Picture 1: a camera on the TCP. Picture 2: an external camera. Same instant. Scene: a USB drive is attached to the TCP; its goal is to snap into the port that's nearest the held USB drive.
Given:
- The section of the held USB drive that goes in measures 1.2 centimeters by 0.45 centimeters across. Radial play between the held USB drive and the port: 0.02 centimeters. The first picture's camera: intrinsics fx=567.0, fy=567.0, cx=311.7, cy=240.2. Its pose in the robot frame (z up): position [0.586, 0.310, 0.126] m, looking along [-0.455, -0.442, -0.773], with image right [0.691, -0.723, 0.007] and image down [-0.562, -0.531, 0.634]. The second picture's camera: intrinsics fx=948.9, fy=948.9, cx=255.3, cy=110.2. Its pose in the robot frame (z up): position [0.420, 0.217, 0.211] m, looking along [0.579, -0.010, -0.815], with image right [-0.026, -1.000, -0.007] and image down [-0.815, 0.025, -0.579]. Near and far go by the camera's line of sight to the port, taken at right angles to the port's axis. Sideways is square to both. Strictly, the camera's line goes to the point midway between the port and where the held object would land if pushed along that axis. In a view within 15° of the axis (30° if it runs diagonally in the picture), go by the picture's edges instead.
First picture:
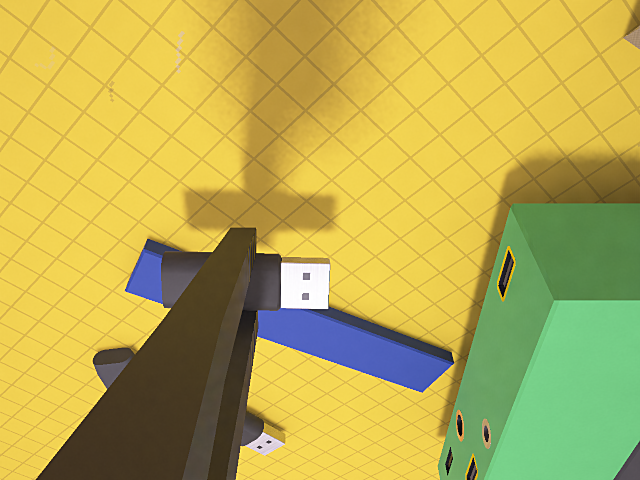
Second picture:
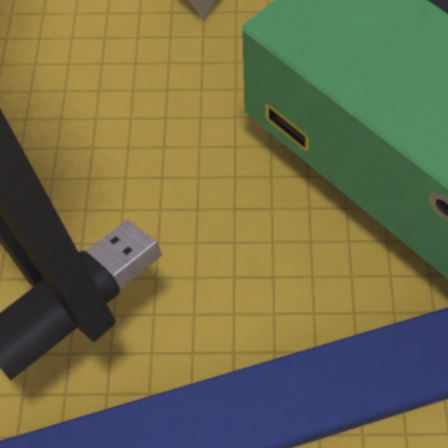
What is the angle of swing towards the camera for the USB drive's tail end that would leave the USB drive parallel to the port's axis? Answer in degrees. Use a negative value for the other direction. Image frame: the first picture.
-1

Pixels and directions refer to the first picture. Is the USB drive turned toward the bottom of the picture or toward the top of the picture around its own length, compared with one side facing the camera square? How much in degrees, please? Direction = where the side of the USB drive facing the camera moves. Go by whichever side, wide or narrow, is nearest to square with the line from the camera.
down, 21 degrees

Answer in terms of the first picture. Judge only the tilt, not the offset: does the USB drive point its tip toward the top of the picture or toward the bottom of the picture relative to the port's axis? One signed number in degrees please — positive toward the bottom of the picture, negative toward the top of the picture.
1

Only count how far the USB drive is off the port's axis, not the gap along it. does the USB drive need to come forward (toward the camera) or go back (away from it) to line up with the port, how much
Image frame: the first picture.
back, 2.8 mm

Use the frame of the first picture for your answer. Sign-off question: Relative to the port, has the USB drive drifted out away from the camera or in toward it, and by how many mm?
In toward the camera, 2.8 mm

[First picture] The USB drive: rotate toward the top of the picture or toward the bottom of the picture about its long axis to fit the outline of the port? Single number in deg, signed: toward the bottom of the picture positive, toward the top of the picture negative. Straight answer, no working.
22

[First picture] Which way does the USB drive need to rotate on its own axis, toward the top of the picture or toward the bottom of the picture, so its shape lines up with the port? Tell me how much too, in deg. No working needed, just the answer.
down, 22 degrees
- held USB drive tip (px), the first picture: (329, 283)
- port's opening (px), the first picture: (505, 274)
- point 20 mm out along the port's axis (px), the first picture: (426, 274)
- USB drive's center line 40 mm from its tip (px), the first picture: (166, 280)
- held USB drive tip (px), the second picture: (144, 236)
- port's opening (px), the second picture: (286, 127)
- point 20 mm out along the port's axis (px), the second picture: (227, 177)
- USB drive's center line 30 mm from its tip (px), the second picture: (32, 324)
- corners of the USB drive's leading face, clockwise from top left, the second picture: (126, 218), (156, 241), (163, 255), (133, 232)
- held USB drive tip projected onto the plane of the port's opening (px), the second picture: (286, 118)
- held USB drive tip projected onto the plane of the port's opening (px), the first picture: (510, 283)

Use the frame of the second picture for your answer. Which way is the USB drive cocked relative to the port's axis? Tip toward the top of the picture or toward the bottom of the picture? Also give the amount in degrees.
down, 2 degrees

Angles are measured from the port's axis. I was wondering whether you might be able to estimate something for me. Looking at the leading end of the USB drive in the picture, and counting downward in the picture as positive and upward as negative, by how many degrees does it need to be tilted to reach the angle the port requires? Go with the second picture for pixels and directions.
-2°

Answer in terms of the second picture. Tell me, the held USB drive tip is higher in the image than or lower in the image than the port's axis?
higher
